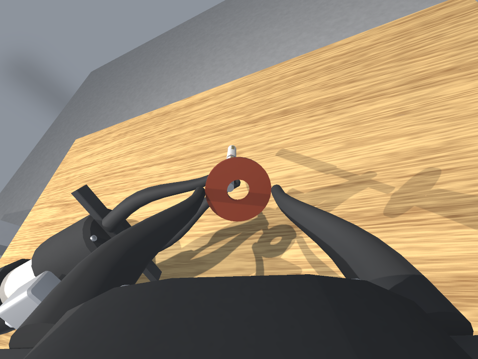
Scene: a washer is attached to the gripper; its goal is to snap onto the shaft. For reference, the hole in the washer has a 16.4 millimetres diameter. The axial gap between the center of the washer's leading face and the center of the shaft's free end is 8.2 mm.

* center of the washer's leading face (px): [238, 188]
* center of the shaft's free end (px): [229, 187]
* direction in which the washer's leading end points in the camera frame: [-0.09, -0.25, 0.96]
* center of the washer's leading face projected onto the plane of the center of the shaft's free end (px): [237, 184]

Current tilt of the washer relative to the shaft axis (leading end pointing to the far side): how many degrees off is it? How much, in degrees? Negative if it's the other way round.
6
